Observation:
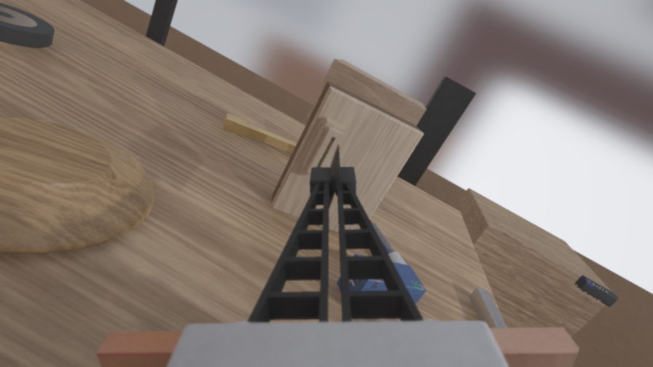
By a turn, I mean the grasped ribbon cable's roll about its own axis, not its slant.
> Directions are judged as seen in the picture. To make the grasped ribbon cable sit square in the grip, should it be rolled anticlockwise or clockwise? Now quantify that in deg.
18° anticlockwise
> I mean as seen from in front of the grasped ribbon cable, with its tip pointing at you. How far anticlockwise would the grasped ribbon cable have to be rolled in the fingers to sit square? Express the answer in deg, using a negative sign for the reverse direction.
-18
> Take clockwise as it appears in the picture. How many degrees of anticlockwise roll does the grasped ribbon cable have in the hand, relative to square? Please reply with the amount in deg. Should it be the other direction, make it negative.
-18
